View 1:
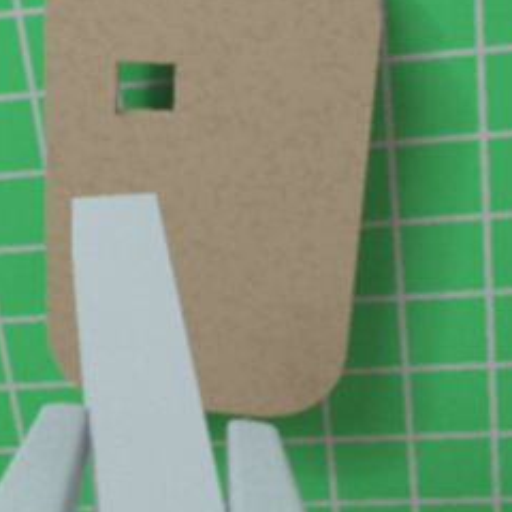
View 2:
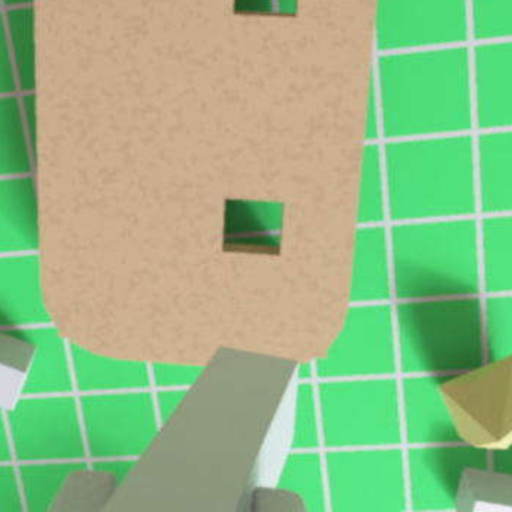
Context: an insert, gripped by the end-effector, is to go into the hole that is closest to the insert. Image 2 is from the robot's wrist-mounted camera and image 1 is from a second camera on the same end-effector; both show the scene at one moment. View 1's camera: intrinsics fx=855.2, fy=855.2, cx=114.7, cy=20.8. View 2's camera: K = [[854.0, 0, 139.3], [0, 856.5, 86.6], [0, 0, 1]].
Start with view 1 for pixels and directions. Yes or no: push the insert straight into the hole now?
No. Swing the insert's rear end 14.9° left and 10.4° to the near side, pivoting on its tip. Then push it straight in.
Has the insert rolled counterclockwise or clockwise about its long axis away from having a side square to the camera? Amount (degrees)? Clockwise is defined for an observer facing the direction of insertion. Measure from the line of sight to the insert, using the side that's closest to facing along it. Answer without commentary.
clockwise, 7.0°
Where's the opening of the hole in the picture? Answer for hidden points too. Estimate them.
(145, 89)
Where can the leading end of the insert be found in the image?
(113, 226)
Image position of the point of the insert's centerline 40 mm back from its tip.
(146, 453)
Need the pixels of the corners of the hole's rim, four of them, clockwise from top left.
(116, 60), (175, 63), (173, 119), (115, 115)
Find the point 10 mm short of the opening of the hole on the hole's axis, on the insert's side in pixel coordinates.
(141, 105)
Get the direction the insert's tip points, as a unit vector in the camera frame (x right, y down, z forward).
[-0.10, -0.48, 0.87]
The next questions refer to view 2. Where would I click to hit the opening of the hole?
(252, 227)
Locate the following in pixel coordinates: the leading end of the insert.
(256, 391)
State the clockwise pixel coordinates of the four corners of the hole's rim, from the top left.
(224, 198), (283, 202), (280, 255), (222, 251)
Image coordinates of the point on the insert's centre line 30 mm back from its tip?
(211, 477)
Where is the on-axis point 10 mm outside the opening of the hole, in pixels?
(252, 246)
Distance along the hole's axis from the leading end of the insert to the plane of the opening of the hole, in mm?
63.0 mm
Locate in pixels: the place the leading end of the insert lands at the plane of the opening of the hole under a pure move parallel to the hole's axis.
(252, 227)
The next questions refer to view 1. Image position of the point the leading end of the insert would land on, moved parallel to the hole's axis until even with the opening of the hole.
(145, 90)
